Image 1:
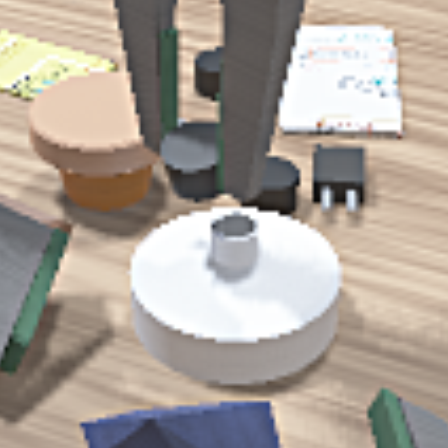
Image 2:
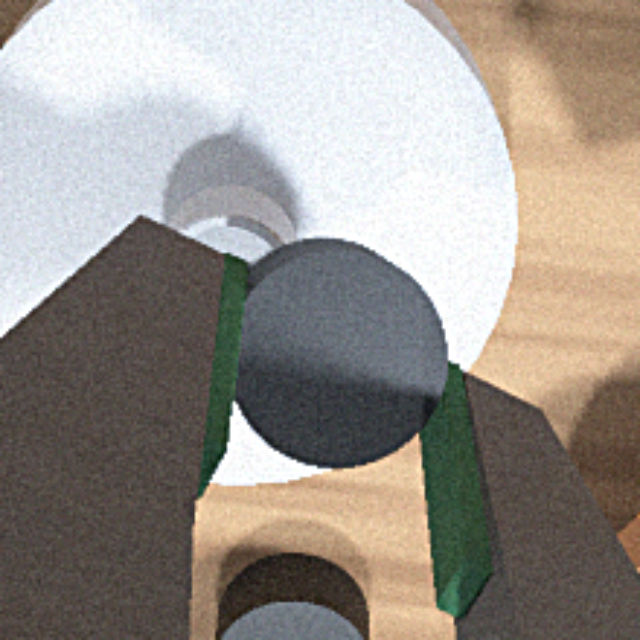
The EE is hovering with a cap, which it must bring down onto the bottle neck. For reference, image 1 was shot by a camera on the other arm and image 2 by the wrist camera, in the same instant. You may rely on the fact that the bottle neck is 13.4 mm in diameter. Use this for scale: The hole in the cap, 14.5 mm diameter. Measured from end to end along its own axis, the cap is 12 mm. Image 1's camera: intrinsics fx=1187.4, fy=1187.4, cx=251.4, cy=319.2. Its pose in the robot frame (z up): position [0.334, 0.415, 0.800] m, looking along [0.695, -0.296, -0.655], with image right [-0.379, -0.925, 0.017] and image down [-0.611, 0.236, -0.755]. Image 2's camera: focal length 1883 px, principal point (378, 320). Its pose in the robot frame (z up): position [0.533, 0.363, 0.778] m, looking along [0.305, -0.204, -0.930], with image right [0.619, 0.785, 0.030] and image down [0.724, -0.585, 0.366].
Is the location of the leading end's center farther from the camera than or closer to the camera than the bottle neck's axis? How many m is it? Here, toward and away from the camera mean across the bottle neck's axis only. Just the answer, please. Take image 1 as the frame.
Farther, 0.003 m

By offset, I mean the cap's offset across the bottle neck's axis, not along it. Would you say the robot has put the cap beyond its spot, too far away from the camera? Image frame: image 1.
Yes

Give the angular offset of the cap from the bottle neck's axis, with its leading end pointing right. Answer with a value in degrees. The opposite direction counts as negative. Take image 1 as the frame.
10.2

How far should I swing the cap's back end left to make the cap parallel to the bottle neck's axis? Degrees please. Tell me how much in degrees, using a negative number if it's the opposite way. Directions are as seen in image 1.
-10.2

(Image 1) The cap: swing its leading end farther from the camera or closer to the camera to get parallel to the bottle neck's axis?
Closer

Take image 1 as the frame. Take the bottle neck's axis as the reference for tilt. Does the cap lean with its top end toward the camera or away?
toward
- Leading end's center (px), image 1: (204, 176)
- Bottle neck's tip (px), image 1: (236, 225)
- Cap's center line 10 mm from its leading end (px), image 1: (197, 150)
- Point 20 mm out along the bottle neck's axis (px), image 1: (236, 164)
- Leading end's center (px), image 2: (322, 340)
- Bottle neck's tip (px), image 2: (226, 280)
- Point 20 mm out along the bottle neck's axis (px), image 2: (216, 360)
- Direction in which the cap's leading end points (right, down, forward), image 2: [-0.14, -0.13, 0.98]
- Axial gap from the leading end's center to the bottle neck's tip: 0.014 m
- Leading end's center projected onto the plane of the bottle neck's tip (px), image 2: (322, 287)
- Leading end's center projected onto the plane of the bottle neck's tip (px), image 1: (204, 218)
